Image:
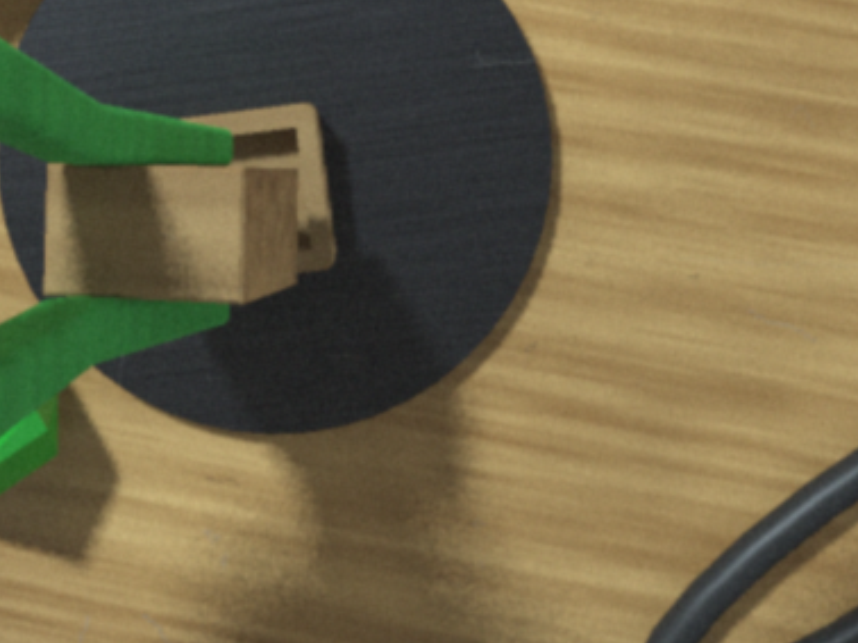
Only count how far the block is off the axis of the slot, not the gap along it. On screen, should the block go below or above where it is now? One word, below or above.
above

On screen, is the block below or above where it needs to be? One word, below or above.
below

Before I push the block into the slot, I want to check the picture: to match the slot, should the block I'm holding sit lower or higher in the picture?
higher

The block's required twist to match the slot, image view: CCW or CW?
CCW

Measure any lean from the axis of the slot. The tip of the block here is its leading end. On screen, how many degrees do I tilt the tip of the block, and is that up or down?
4°, up

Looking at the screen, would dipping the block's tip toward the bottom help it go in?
No

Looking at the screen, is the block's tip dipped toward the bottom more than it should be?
Yes

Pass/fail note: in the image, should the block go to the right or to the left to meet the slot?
To the left

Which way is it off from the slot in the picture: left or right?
Right

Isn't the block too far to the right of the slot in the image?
Yes

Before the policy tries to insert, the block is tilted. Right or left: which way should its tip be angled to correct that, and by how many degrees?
Left, 10 degrees

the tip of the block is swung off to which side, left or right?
right
